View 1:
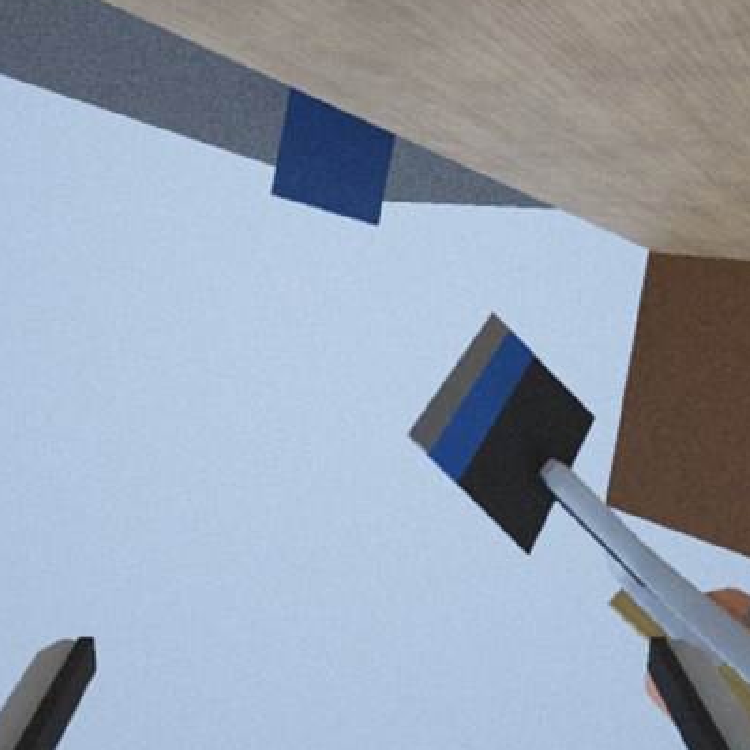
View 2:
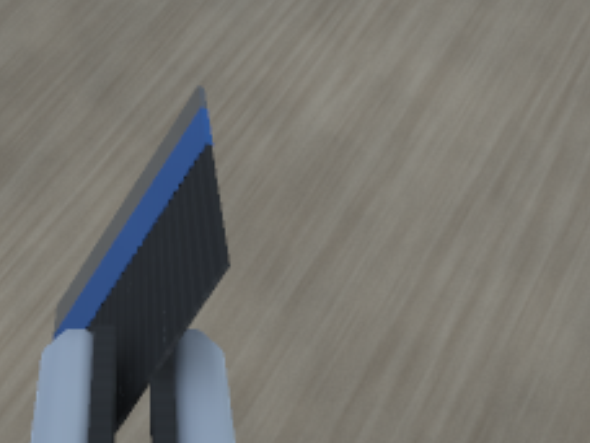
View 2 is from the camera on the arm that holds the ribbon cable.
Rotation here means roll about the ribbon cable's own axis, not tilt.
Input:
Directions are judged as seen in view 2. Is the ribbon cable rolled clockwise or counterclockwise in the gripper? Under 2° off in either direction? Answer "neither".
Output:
clockwise
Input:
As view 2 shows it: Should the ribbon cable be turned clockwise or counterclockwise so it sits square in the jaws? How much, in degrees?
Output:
30° counterclockwise
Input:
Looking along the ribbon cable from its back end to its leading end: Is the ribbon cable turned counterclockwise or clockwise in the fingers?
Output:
clockwise
